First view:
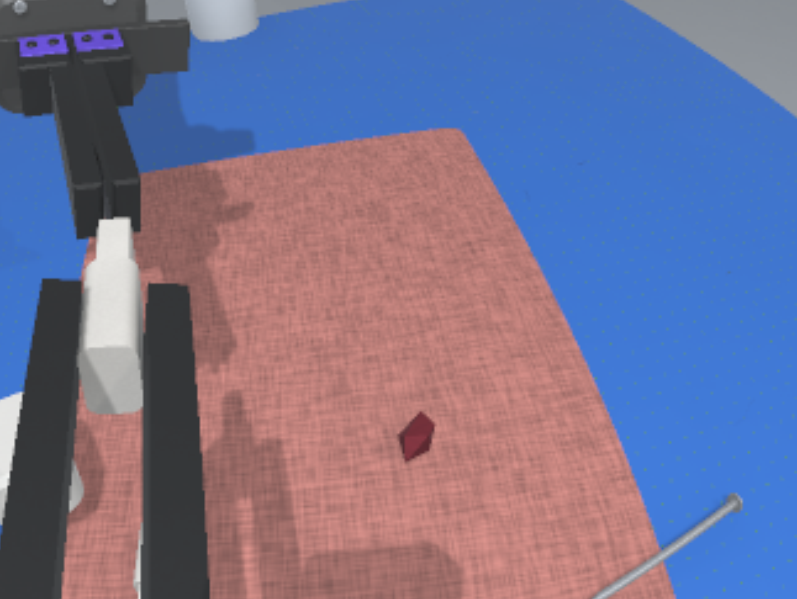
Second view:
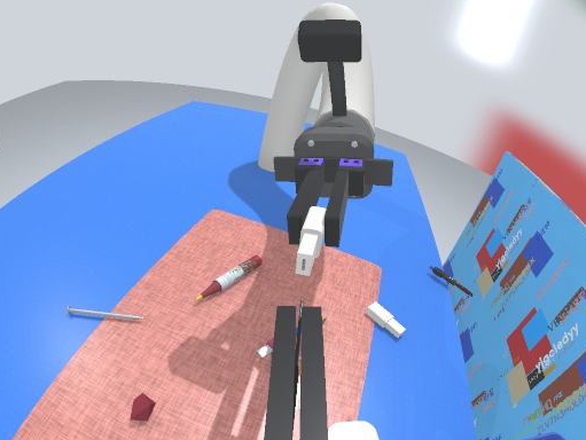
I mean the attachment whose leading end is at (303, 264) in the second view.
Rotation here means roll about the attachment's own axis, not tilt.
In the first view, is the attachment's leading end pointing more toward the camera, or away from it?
Away

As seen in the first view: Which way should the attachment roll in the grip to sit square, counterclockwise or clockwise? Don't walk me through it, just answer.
Clockwise
